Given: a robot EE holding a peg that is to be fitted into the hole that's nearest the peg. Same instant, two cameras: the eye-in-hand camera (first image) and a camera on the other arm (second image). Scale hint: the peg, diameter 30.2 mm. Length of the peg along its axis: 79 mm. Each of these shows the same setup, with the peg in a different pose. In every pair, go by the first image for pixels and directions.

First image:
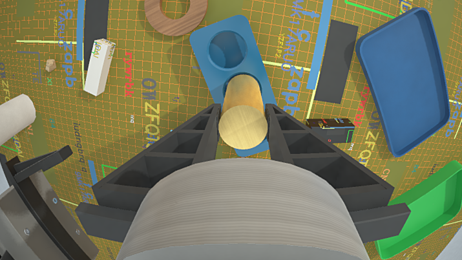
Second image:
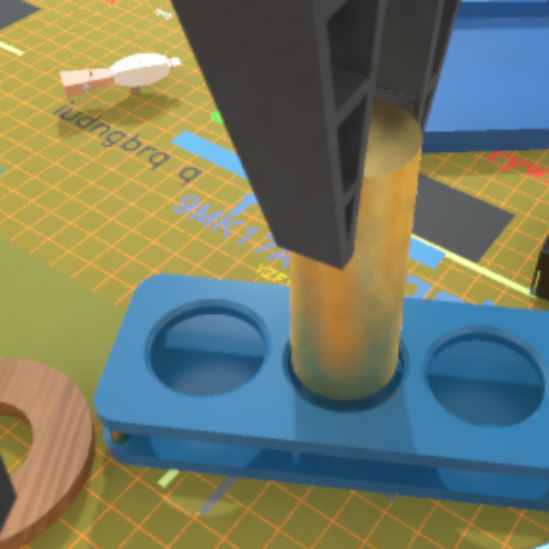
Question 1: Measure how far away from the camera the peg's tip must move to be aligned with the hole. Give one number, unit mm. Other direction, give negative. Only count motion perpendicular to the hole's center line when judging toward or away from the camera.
0.9
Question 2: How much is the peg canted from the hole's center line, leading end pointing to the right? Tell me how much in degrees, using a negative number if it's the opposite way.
0
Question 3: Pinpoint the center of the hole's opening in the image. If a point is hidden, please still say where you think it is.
[242, 91]

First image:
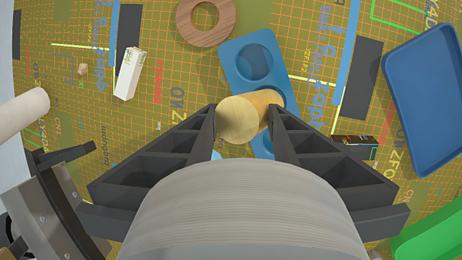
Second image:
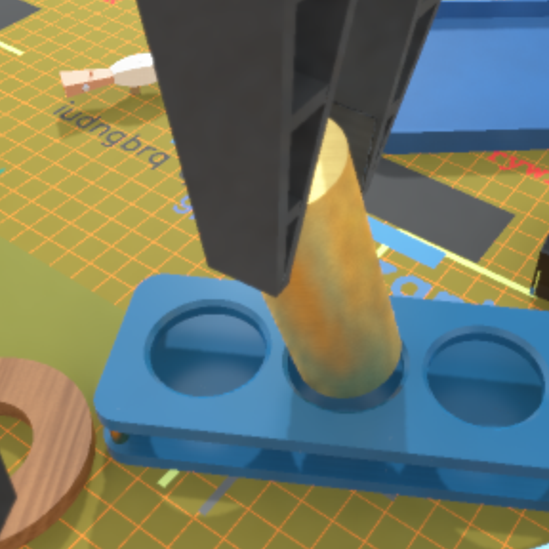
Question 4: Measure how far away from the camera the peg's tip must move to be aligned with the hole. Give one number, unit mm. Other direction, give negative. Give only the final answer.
-0.2
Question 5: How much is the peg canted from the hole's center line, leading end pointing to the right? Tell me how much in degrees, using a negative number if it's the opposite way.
13
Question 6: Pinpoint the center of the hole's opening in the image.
[267, 103]
